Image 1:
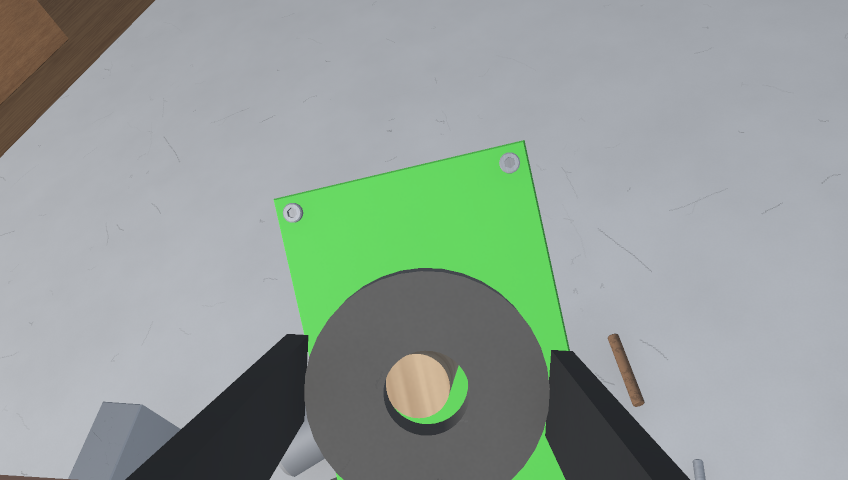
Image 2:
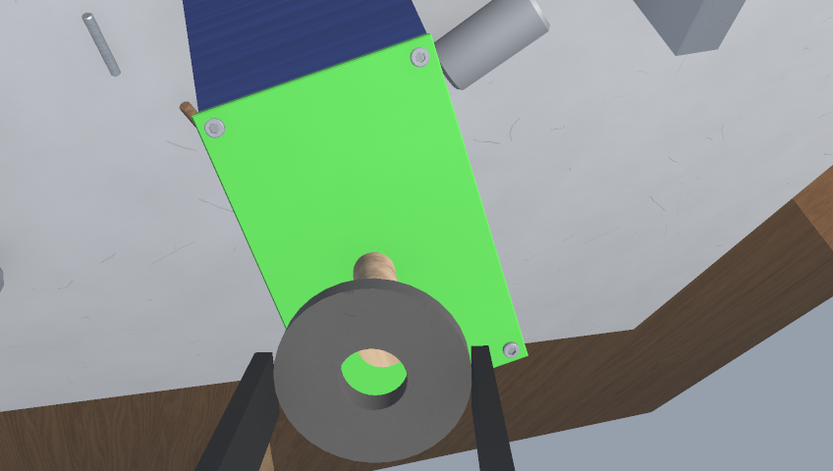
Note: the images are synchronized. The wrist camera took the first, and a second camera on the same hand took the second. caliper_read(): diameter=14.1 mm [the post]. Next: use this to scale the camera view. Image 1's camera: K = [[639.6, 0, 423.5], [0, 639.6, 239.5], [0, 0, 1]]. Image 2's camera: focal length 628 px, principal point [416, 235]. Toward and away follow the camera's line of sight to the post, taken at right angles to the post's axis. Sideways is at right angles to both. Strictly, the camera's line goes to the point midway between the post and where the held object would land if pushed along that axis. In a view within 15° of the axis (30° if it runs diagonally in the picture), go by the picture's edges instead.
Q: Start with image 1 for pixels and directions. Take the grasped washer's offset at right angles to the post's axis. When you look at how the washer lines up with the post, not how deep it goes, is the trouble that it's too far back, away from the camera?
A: No

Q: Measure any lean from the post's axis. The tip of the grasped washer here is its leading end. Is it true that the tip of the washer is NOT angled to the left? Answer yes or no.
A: no

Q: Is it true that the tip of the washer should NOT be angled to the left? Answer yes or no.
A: yes

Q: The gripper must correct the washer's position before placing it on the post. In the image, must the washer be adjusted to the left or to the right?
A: To the left

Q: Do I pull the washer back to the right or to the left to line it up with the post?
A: left
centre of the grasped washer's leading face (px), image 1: [426, 383]
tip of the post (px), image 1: [417, 386]
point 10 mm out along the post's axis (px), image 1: [410, 400]
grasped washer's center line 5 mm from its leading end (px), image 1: [426, 391]
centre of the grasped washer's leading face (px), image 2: [374, 366]
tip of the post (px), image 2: [383, 343]
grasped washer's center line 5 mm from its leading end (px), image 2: [373, 376]
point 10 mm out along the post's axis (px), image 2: [386, 362]
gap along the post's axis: 6.6 mm
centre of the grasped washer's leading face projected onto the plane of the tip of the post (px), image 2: [373, 353]
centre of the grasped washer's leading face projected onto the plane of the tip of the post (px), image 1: [431, 375]
